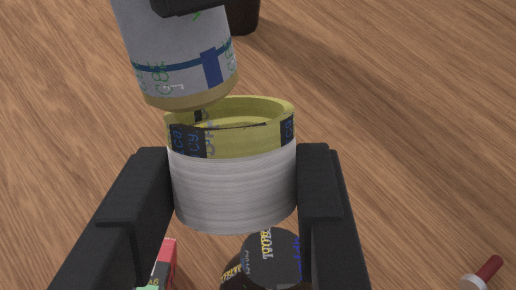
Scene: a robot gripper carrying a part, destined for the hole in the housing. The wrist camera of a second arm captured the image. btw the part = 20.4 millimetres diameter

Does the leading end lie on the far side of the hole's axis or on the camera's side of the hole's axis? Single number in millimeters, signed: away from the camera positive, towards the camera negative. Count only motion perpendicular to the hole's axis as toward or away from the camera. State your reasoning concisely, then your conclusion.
Leading end at (194, 93), hole at (229, 111)
Gap along the axis ≈ 5.3 mm
Pushed straight in, it lands at (196, 117)
Its miss has a component of 3.3 px towards the camera
Scale that way ≈ 1.24 px/mm
Offset = 3.3 / 1.24 = 2.7 mm
So: -2.7

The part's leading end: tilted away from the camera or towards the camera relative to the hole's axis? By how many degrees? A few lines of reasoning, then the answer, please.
Leading end at (194, 93)
10 mm back along its center line: (181, 49)
If it were straight, that would be at (189, 45)
The difference has a component of 1.6 px towards the camera
At about 0.73 px/mm, that's 1.6 / 0.73 = 2.2 mm
Its tail end leans asin(2.2 / 10) = 13° that way, so its leading end points away from the camera
So: away, 13 degrees

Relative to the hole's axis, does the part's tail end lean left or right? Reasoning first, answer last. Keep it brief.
Leading end at (194, 93)
10 mm back along its center line: (181, 49)
If it were straight, that would be at (189, 45)
The difference has a component of 7.5 px left
At about 4.99 px/mm, that's 7.5 / 4.99 = 1.5 mm
Its tail end leans asin(1.5 / 10) = 9° that way, so its leading end points right
So: left

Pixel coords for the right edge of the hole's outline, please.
(283, 106)

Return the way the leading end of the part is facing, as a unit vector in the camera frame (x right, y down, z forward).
[0.14, 0.82, 0.55]
